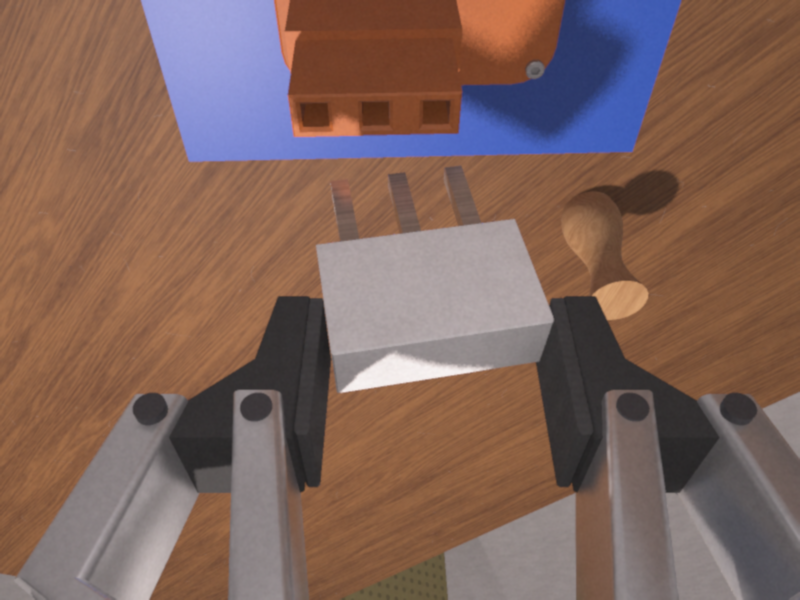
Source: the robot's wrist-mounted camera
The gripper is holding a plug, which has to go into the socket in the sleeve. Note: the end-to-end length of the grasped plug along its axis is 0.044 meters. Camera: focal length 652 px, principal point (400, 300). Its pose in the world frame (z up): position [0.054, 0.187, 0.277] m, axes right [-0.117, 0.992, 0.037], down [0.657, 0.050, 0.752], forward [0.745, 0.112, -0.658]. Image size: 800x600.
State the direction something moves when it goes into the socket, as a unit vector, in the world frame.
[0.00, 0.00, -1.00]

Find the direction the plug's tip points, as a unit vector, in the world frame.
[-0.07, -0.15, -0.99]

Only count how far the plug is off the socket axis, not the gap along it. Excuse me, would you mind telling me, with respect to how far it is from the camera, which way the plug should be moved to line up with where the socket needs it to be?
Nearer the camera

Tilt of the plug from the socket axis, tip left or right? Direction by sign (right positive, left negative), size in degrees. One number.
-8

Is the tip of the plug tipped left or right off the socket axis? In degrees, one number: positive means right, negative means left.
-8

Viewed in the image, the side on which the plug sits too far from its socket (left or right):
Right

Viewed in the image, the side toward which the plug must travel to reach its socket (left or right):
Left

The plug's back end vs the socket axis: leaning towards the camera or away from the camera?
Away

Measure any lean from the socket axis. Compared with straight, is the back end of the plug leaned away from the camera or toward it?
Away from the camera

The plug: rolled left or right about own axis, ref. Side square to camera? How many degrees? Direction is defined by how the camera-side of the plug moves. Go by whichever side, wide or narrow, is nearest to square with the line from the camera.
Right, 11 degrees

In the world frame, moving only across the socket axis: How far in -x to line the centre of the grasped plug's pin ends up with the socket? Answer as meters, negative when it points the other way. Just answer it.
0.0127

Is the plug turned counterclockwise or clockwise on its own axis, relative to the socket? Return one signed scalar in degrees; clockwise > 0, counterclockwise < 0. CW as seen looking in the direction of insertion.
0
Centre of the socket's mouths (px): (375, 116)
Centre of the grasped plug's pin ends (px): (396, 179)
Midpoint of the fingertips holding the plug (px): (434, 329)
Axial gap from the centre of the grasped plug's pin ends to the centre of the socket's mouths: 0.0032 m
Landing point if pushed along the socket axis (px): (396, 170)
